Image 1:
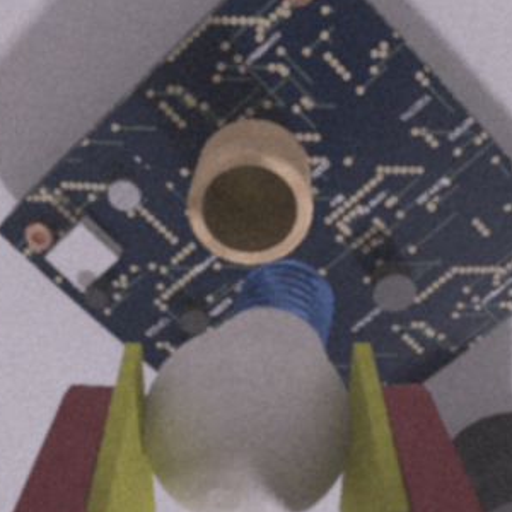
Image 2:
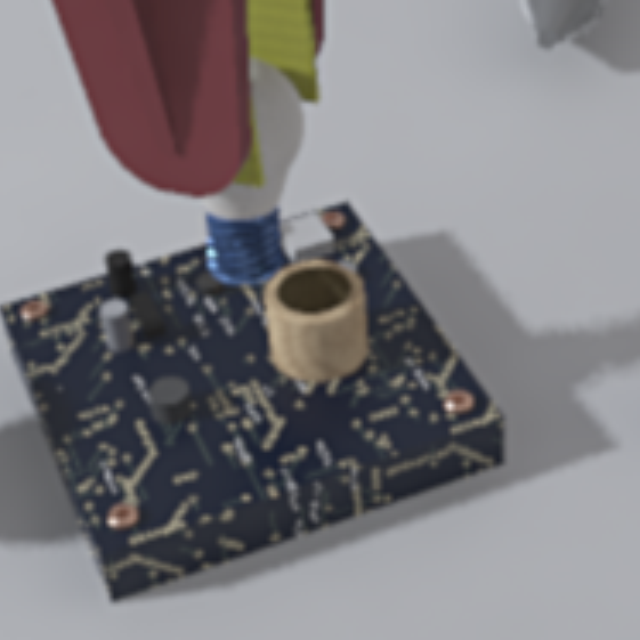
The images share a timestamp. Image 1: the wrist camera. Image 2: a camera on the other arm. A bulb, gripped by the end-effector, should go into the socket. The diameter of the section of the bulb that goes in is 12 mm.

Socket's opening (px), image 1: (249, 210)
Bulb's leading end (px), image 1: (288, 297)
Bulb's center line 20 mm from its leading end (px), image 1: (257, 395)
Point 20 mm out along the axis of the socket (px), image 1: (240, 288)
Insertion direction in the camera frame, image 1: [0.05, -0.27, 0.96]
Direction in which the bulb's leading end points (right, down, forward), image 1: [0.20, -0.28, 0.94]
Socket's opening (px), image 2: (313, 289)
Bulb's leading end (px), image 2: (246, 267)
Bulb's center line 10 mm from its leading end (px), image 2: (242, 212)
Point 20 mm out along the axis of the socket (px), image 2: (303, 190)
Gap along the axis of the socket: 6.5 mm
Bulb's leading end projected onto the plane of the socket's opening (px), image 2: (250, 298)
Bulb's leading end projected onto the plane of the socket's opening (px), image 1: (288, 272)

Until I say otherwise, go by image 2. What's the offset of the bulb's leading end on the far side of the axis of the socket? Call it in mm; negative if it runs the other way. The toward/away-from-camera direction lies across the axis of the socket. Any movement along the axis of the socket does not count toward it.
-0.3

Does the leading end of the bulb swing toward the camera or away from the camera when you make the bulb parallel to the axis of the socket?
Away

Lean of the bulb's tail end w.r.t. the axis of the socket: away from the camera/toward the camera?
Away

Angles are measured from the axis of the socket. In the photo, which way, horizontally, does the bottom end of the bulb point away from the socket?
Left

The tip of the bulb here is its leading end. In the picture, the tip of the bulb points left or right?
left

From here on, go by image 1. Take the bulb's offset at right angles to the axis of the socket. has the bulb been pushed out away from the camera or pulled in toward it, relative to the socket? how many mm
pushed out away from the camera, 8.9 mm

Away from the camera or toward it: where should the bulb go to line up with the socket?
Toward it
